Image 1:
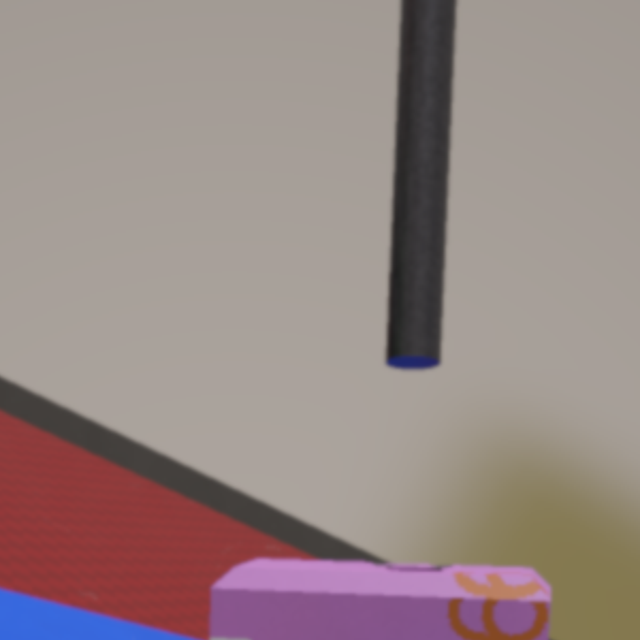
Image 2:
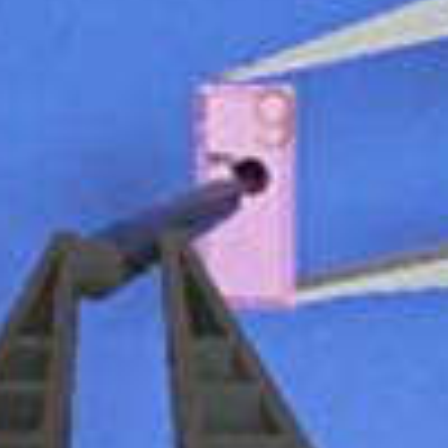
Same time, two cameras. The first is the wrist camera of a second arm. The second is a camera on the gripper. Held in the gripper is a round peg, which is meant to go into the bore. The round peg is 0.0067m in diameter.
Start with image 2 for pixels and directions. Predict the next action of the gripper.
Swing the round peg's rear end 10° right, pivoting on its tip. Shift the round peg 0.0043 m right and 0.0016 m toward the top of the picture. Then guide it straight in.

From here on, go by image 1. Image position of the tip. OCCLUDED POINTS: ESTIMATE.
(412, 363)

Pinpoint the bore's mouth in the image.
(414, 569)

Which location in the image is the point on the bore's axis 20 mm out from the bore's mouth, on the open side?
(421, 397)

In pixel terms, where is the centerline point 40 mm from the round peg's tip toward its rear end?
(427, 22)

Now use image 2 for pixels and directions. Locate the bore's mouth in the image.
(249, 176)

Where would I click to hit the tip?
(221, 199)

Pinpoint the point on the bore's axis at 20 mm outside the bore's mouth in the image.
(249, 187)

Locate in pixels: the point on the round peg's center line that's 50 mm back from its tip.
(135, 246)

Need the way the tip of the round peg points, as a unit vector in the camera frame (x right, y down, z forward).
[0.34, 0.05, 0.94]

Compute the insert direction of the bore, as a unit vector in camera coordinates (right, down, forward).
[0.18, 0.07, 0.98]

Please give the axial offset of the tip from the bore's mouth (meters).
0.0242 m

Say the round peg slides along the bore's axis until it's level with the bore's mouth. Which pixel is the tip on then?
(225, 185)

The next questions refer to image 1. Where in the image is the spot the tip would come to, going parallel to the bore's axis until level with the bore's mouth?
(404, 565)

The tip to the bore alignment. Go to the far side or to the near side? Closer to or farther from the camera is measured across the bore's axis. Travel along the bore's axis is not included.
Near side

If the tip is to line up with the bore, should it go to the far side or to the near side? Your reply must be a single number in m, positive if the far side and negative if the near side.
-0.0044
